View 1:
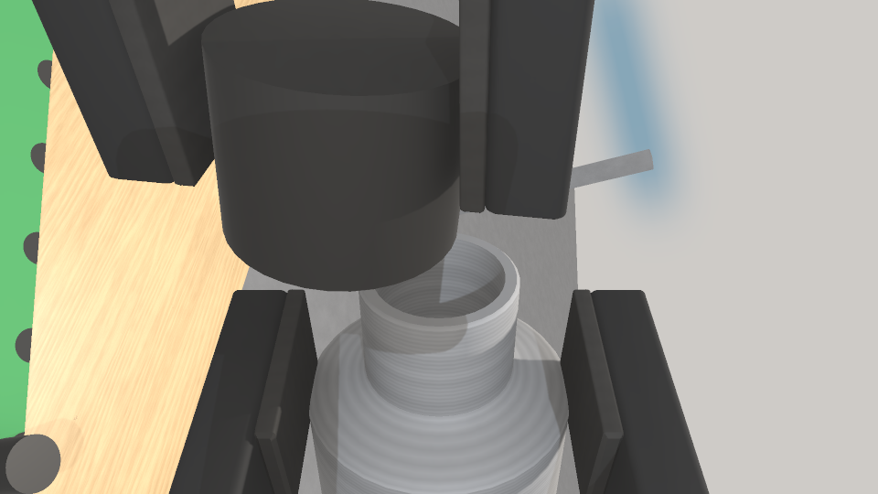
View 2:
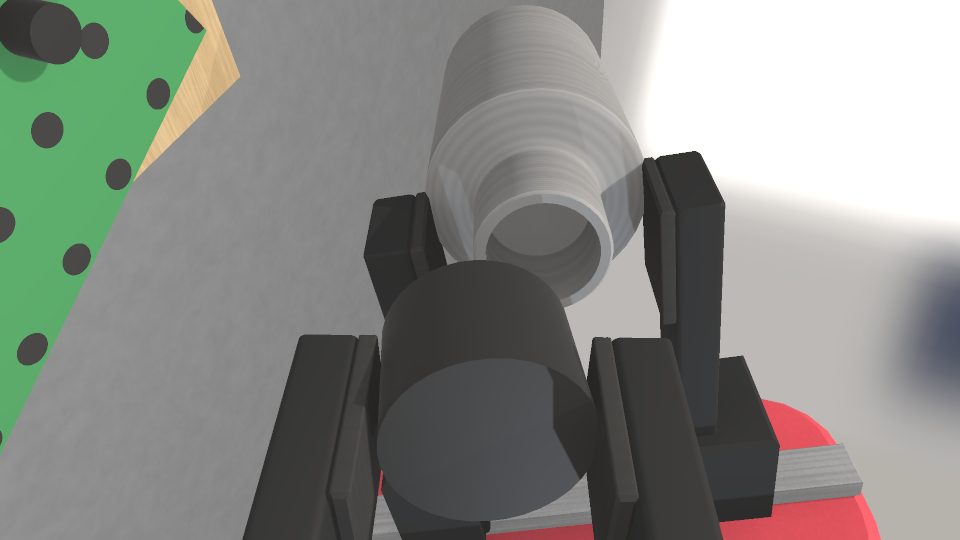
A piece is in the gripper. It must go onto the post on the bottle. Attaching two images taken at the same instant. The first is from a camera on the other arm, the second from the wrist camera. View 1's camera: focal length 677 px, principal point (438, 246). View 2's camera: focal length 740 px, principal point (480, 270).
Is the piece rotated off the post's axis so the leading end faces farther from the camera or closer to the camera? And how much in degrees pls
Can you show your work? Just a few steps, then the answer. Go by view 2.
Leading end at (475, 338)
20 mm back along its center line: (488, 436)
If it were straight, that would be at (472, 436)
The difference has a component of 1.4 px farther from the camera
At about 5.94 px/mm, that's 1.4 / 5.94 = 0.2 mm
Its back end leans asin(0.2 / 20) = 1° that way, so its leading end points closer to the camera
Answer: closer, 1 deg
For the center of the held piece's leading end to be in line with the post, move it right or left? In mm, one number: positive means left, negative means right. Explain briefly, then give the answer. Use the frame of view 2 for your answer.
Leading end at (475, 338), post at (543, 254)
Gap along the axis ≈ 12.2 mm
Pushed straight on, it lands at (476, 292)
Its miss has a component of 67.9 px left
Scale that way ≈ 6.34 px/mm
Offset = 67.9 / 6.34 = 10.7 mm
Answer: -10.7
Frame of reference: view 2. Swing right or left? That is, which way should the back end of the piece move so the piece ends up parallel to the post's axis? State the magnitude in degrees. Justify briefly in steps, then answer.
Leading end at (475, 338)
20 mm back along its center line: (488, 436)
If it were straight, that would be at (472, 436)
The difference has a component of 15.4 px right
At about 8.09 px/mm, that's 15.4 / 8.09 = 1.9 mm
Its back end leans asin(1.9 / 20) = 5° that way, so its leading end points left
Answer: left, 5 deg
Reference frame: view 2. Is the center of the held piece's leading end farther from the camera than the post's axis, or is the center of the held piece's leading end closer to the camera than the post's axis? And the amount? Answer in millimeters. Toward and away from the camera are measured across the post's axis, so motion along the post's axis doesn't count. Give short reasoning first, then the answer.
View 2: leading end at (475, 338), post at (543, 254)
View 1: leading end at (342, 218), post at (438, 274)
Let g be the gap along the axis, d the offset away from view 2's camera, and s the offset to the right in view 2
s ≈ -10.7 mm
In view 2 it looks 11.0 mm out along the axis: 0.51 g + 0.86 d + 0.08 s = 11.0
In view 1 it looks 6.6 mm out along the axis: 0.8 g - 0.6 d - 0.07 s = 6.6
Solving: g = 12.2 mm, d = 6.5 mm
Answer: farther, 6.5 mm
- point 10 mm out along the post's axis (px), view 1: (438, 211)
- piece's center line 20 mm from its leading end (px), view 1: (344, 54)
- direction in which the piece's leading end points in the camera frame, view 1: [-0.09, 0.81, 0.59]
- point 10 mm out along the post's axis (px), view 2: (547, 290)
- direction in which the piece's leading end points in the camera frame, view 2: [-0.08, -0.53, 0.84]
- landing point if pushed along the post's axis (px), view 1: (350, 299)
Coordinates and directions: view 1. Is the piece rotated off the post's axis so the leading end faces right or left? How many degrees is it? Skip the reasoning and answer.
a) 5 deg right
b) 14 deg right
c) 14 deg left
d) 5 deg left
d
